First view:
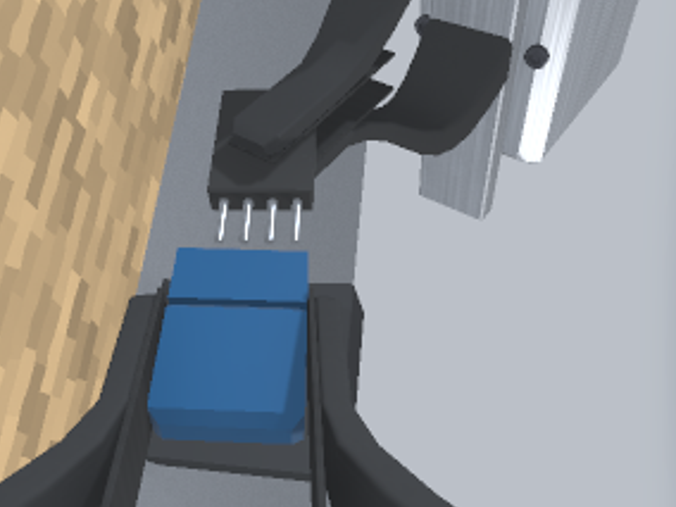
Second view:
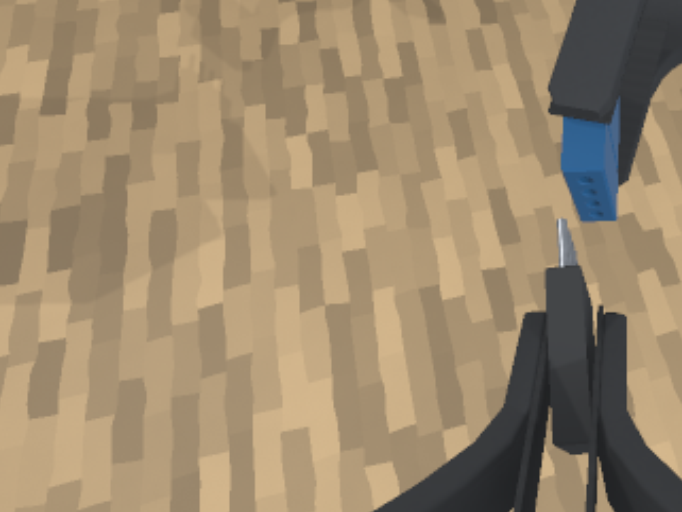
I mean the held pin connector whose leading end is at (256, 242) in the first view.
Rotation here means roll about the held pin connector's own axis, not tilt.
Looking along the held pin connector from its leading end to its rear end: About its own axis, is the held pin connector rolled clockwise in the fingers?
Yes
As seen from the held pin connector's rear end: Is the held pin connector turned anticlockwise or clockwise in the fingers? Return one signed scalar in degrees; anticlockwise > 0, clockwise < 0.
4
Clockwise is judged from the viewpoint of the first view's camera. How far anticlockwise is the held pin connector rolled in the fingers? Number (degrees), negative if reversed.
-4
